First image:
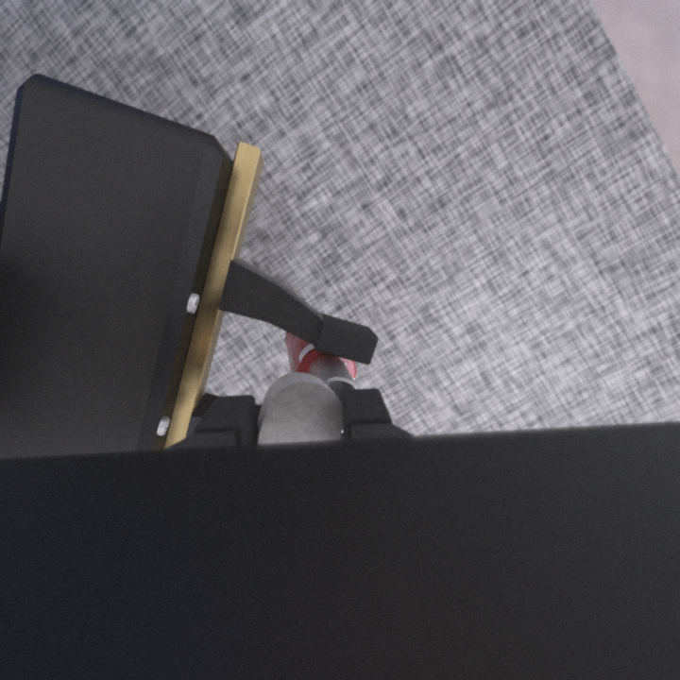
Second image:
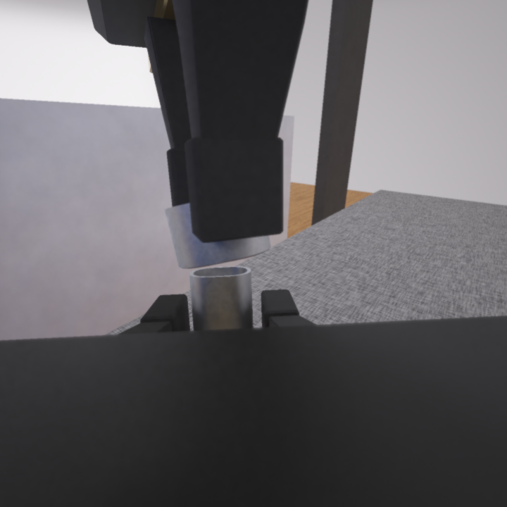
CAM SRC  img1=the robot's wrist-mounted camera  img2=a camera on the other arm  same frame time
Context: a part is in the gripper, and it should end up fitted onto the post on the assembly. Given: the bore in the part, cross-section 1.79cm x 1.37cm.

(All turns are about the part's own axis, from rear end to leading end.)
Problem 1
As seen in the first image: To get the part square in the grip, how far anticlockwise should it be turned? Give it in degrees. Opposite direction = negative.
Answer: 20
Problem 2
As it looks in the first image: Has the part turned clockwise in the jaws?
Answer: yes
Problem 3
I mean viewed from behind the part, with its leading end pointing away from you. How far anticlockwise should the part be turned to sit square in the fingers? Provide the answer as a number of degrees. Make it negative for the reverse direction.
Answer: 20
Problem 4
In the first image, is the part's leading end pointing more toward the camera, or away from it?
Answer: away
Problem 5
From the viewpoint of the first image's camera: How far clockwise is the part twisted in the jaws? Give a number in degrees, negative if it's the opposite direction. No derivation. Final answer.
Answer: 20
